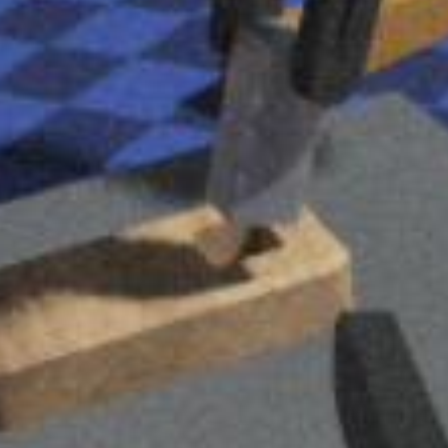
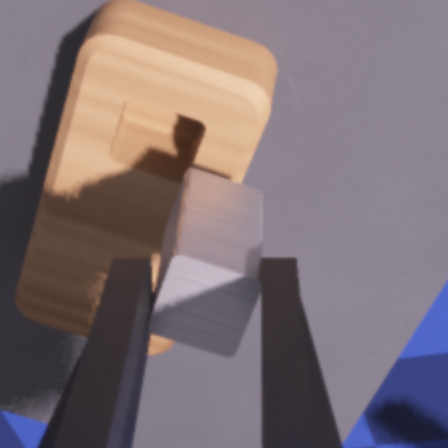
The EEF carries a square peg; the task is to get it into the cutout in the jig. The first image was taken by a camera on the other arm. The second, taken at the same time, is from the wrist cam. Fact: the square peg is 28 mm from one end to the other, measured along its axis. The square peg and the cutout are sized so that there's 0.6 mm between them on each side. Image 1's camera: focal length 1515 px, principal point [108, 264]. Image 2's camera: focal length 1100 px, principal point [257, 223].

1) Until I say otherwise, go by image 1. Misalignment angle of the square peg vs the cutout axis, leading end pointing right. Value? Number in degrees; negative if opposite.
-17
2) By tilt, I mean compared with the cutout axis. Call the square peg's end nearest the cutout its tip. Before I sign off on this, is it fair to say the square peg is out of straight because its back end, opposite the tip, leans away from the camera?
Yes
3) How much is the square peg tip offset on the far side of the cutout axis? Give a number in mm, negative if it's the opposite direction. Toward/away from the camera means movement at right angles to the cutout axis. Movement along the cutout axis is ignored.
-10.2
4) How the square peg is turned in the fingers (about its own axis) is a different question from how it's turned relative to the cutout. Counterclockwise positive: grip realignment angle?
+20°
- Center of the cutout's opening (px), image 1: [236, 239]
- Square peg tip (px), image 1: [251, 209]
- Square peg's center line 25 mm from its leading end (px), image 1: [283, 52]
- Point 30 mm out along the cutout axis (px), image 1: [213, 70]
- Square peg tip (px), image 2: [213, 213]
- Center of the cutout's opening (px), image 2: [156, 142]
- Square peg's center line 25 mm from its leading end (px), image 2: [205, 295]
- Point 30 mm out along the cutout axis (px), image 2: [115, 280]
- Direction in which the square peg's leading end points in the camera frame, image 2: [0.00, -0.41, 0.91]
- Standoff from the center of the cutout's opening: 11.0 mm
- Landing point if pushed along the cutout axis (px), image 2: [223, 166]
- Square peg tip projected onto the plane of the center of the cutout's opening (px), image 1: [259, 271]
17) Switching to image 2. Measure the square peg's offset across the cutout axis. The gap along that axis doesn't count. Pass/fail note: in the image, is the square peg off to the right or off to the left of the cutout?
Off to the right
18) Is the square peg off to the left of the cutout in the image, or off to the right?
It's off to the right.
